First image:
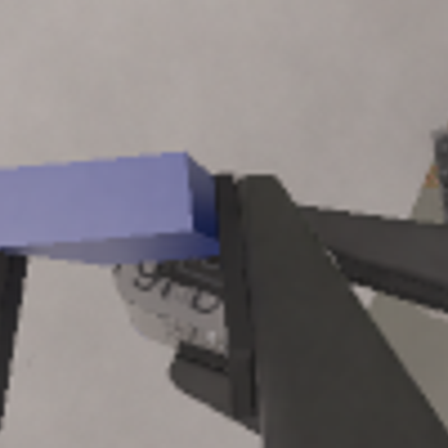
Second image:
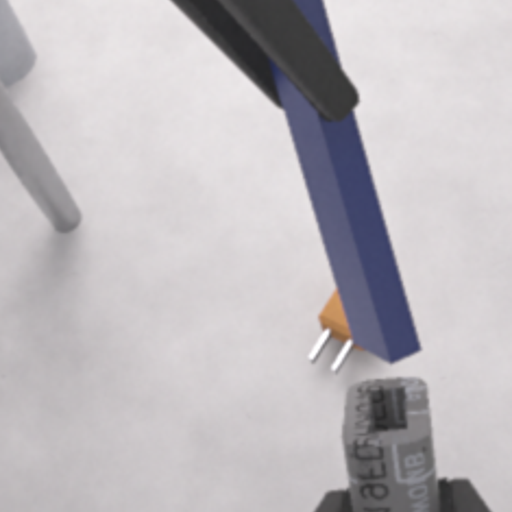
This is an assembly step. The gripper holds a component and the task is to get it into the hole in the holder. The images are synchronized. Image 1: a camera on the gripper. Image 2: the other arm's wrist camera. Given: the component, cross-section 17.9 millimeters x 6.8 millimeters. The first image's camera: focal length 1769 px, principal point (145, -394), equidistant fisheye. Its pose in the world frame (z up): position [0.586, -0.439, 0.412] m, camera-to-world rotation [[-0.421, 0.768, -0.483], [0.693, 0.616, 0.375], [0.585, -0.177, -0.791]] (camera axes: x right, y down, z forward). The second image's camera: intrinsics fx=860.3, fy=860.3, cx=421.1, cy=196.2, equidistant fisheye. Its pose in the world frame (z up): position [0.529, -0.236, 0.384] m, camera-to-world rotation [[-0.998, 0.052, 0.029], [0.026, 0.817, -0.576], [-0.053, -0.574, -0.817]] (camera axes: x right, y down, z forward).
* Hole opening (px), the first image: (227, 272)
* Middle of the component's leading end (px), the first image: (172, 233)
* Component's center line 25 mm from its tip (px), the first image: (151, 225)
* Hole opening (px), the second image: (387, 408)
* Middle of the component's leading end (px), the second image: (386, 346)
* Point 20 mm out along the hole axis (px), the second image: (375, 311)
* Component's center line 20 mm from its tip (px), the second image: (358, 252)
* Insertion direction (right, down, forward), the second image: [0.10, 0.97, 0.22]
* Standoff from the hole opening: 9.7 mm
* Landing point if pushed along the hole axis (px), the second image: (392, 391)
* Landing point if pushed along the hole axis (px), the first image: (174, 246)
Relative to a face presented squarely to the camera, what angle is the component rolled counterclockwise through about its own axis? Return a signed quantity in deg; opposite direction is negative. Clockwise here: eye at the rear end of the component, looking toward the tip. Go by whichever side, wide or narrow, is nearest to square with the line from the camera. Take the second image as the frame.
20
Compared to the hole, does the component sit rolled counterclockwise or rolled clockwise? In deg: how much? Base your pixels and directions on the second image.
Counterclockwise, 26 deg
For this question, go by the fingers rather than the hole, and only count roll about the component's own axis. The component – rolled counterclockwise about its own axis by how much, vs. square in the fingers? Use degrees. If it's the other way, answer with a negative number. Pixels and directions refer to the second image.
1
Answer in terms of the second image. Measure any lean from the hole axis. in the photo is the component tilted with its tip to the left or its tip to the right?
right
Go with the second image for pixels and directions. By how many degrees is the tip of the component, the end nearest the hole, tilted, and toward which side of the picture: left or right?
9° to the right
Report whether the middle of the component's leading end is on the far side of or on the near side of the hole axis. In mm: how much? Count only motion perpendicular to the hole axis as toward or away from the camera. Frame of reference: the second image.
Far side, 7.6 mm
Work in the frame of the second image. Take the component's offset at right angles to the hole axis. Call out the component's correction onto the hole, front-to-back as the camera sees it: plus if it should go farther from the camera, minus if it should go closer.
-7.6 mm
